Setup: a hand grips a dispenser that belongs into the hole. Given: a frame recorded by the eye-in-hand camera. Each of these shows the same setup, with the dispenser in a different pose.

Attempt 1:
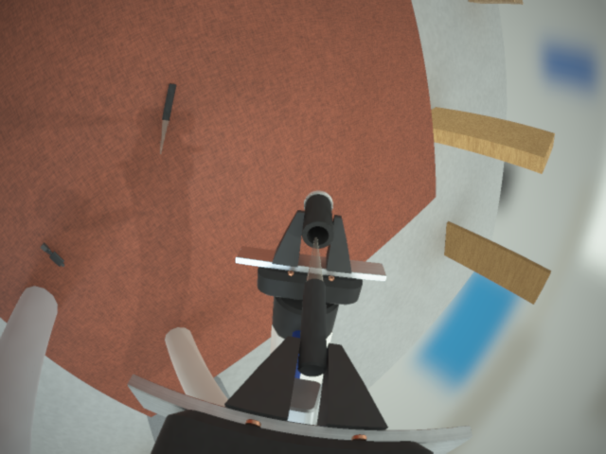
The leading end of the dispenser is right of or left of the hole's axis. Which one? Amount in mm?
left, 1.4 mm
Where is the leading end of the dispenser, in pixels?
(315, 238)
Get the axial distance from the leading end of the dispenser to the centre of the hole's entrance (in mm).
3.8 mm

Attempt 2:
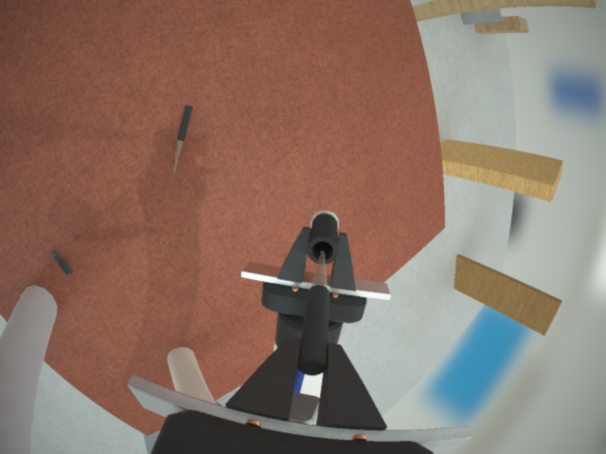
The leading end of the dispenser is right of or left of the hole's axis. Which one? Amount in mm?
0.0 mm
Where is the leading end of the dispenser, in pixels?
(322, 252)
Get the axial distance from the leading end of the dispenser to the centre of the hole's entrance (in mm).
1.7 mm

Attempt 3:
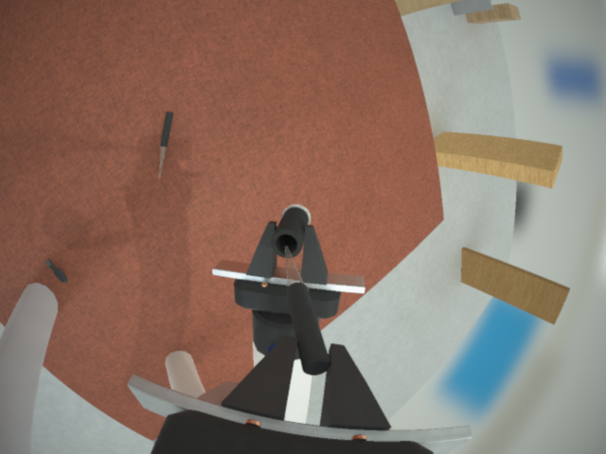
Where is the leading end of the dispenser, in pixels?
(286, 247)
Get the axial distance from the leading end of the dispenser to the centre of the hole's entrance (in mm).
0.4 mm

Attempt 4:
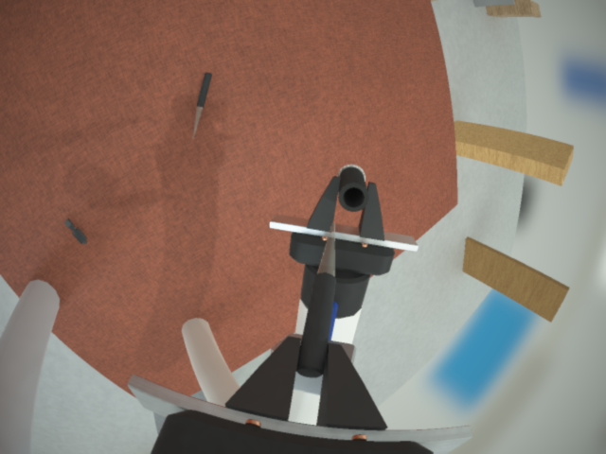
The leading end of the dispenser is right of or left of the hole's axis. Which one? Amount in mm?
left, 15.2 mm
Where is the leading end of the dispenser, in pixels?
(333, 223)
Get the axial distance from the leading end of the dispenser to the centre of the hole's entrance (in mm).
24.3 mm

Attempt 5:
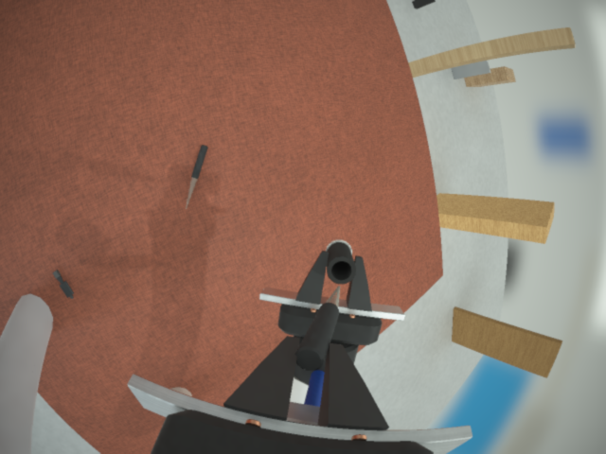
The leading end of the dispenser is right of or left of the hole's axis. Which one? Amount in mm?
left, 3.7 mm
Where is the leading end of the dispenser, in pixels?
(338, 286)
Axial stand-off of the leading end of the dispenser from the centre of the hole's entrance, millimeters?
Can't tell exactly at this size: about 5 to 29 mm. A closer look would help.

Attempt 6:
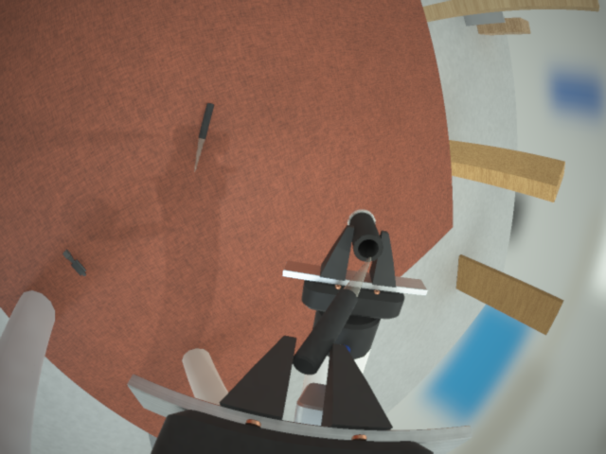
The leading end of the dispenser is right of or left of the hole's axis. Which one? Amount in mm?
left, 0.6 mm
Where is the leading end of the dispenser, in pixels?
(370, 258)
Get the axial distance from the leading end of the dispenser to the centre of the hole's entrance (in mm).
13.7 mm

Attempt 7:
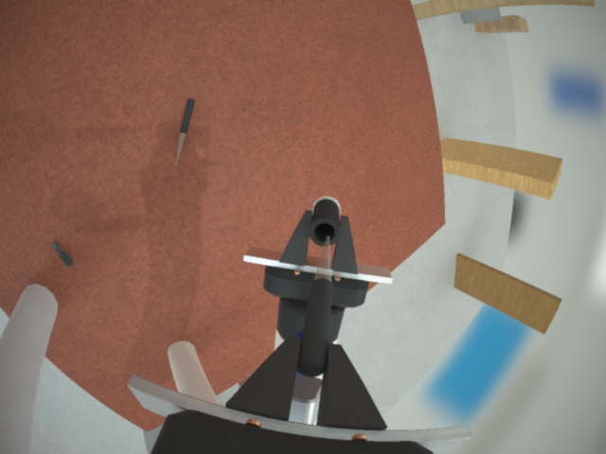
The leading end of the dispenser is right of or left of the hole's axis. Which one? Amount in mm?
right, 2.7 mm
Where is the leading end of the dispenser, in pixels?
(328, 237)
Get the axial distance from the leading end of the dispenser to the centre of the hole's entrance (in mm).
10.6 mm

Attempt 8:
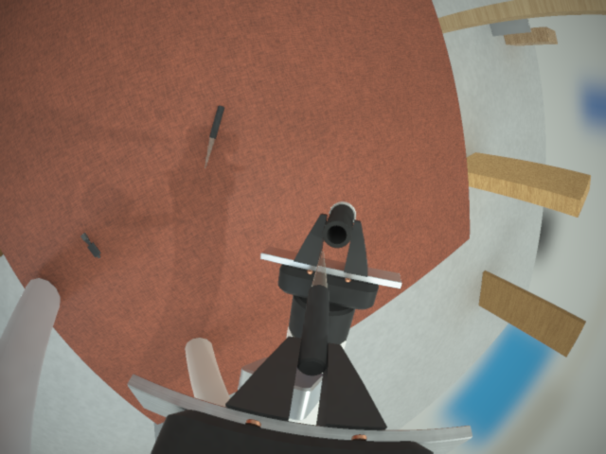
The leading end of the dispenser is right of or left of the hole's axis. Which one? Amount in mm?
left, 6.3 mm
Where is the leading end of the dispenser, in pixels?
(322, 252)
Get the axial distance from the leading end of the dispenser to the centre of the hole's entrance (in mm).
20.4 mm
